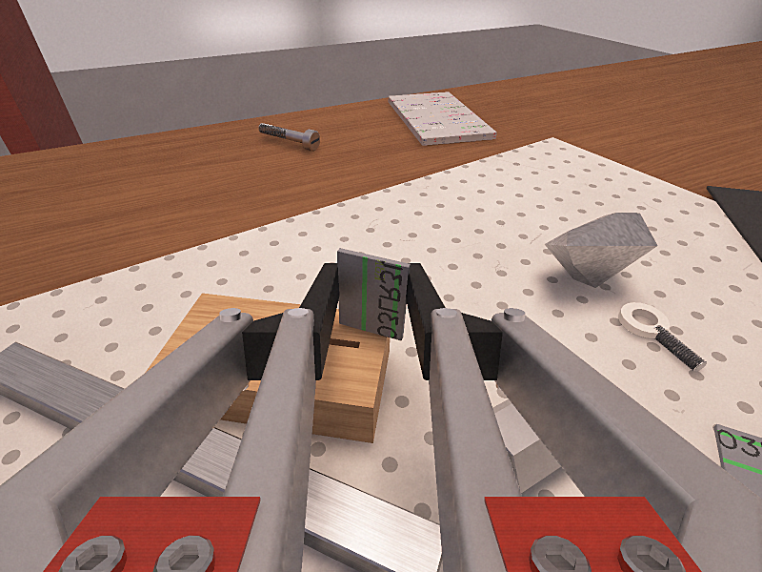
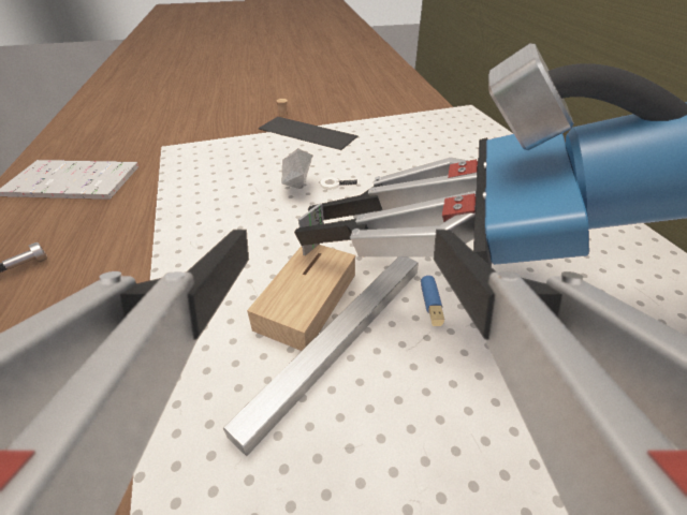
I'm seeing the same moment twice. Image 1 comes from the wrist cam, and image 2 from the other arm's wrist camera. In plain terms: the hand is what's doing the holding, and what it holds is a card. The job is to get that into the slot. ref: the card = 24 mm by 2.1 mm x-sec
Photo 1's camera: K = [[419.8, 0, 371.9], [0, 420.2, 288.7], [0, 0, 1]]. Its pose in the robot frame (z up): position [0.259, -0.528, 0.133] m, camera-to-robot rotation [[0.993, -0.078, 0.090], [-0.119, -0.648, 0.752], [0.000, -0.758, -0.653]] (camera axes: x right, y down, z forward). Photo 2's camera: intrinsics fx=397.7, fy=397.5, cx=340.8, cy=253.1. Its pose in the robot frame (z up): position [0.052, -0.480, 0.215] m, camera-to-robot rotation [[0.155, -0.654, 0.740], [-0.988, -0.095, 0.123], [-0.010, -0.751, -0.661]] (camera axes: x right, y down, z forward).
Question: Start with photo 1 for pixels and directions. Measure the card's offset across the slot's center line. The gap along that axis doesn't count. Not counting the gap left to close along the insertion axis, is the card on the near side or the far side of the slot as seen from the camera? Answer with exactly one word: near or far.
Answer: far
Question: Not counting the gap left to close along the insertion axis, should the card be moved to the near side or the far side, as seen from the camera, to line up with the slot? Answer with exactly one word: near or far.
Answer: near
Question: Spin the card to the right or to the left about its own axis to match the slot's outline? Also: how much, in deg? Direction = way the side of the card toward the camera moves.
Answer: 11° right
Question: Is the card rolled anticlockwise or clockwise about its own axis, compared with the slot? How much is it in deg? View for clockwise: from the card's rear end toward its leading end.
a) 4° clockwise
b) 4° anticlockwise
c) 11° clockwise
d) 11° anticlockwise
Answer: c
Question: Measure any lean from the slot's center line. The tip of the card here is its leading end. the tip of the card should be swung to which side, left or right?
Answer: right
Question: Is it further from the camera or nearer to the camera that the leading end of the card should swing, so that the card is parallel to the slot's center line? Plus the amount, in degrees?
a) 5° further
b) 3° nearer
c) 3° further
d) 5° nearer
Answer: c
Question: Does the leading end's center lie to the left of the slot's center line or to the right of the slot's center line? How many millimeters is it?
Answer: 16.5 mm right
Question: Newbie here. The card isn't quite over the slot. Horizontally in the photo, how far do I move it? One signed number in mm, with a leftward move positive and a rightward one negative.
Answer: +16.5 mm
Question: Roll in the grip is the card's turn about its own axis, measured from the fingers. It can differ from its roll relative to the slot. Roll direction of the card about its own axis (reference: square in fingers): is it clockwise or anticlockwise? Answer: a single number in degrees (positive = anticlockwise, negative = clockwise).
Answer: -20
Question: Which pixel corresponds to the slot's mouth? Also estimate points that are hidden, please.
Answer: [325, 340]
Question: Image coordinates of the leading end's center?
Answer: [370, 330]
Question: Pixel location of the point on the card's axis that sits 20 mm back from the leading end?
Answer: [372, 287]
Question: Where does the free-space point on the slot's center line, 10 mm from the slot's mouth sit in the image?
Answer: [323, 321]
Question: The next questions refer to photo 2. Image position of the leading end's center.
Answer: [314, 247]
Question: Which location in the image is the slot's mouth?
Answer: [312, 263]
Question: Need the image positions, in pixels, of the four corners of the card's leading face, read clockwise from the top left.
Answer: [302, 255], [323, 238], [325, 239], [305, 256]
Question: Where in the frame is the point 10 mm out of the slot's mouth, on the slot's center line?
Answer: [311, 253]
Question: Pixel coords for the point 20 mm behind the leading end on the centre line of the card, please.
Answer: [311, 225]
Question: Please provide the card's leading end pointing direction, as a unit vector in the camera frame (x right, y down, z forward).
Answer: [0.05, 0.77, 0.63]
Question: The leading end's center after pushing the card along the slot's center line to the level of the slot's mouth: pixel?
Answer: [314, 248]
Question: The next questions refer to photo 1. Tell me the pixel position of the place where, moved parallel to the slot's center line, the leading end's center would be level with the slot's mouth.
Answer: [370, 333]
